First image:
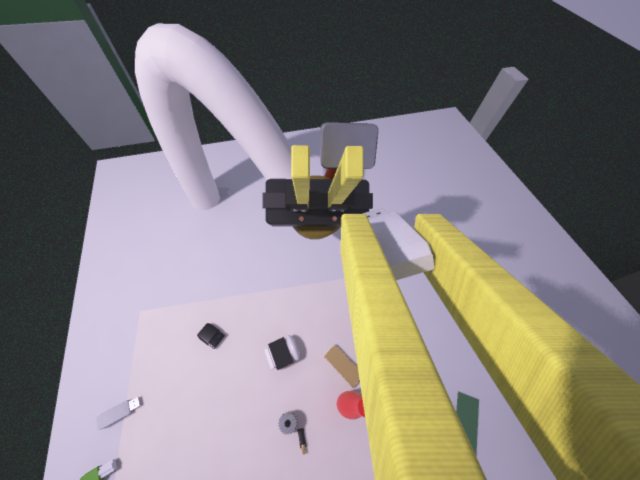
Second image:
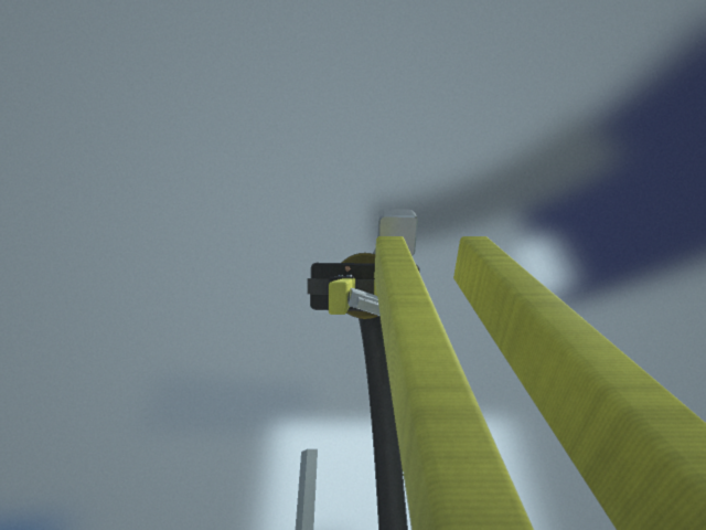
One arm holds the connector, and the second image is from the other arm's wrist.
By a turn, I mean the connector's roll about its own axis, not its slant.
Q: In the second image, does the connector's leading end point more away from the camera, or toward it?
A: toward
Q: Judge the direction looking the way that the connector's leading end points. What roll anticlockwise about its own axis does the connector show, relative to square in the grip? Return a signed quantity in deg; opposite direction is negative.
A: 17
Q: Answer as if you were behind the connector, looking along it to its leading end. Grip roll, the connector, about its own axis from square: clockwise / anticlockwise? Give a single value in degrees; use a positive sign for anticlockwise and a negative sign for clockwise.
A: 17
